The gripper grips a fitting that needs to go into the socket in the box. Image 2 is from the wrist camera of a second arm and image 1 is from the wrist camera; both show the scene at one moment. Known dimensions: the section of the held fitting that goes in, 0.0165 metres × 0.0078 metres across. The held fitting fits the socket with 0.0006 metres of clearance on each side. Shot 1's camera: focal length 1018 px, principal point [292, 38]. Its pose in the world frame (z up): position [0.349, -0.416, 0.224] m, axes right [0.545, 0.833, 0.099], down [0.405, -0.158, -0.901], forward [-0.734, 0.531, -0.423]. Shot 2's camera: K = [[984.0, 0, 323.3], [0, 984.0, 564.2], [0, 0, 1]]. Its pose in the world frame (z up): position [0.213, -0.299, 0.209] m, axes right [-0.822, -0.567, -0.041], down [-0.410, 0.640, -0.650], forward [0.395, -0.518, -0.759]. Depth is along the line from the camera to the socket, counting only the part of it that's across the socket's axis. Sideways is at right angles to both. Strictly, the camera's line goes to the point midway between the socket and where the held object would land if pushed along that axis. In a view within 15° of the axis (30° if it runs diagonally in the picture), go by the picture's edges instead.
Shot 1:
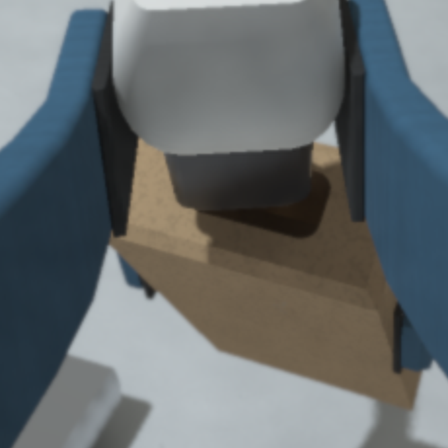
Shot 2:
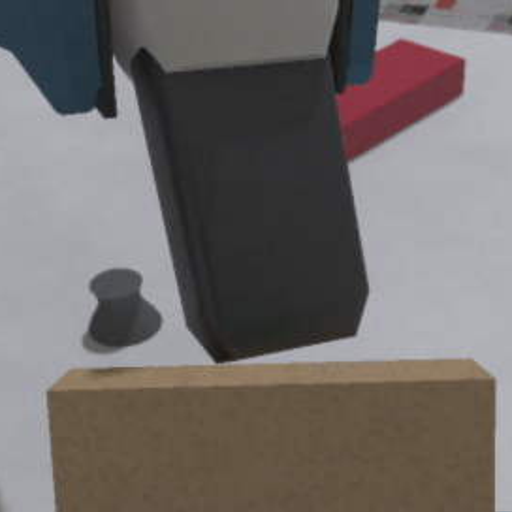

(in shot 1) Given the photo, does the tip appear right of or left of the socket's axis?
left
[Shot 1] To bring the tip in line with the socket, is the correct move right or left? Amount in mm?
right, 1.3 mm
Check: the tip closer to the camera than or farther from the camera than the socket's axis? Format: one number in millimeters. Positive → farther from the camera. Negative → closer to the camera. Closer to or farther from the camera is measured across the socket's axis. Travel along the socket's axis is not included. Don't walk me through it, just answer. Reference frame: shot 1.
1.3
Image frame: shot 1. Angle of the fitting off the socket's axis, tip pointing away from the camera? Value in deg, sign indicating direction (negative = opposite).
5
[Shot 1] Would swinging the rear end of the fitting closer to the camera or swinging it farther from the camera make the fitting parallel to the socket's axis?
farther
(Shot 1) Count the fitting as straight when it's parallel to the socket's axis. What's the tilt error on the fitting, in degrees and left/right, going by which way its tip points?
8° left
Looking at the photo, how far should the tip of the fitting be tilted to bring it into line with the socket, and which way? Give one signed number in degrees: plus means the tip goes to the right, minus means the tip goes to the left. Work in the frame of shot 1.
8°
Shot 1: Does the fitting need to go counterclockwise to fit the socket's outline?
No
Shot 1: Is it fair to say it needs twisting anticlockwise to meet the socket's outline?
No
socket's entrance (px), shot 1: [258, 191]
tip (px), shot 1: [243, 185]
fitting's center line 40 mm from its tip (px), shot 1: [228, 28]
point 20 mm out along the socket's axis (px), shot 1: [224, 127]
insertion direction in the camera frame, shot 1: [0.16, 0.48, 0.86]
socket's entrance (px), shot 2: [267, 364]
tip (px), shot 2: [286, 350]
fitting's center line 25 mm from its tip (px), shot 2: [229, 58]
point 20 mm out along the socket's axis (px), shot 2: [258, 134]
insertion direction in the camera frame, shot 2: [0.03, 0.98, 0.19]
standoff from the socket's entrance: 1.3 mm
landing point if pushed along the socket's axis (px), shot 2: [286, 363]
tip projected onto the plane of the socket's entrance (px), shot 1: [245, 188]
